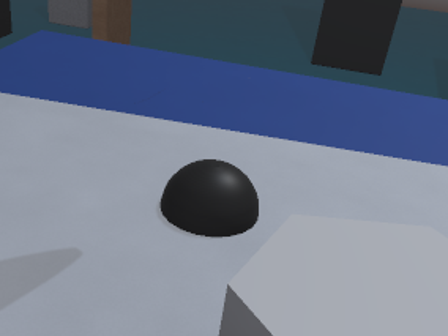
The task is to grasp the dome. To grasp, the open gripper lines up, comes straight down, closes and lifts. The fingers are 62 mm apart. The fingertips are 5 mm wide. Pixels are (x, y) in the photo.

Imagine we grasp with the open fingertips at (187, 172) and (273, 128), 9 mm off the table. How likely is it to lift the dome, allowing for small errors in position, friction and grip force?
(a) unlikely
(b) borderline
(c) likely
a
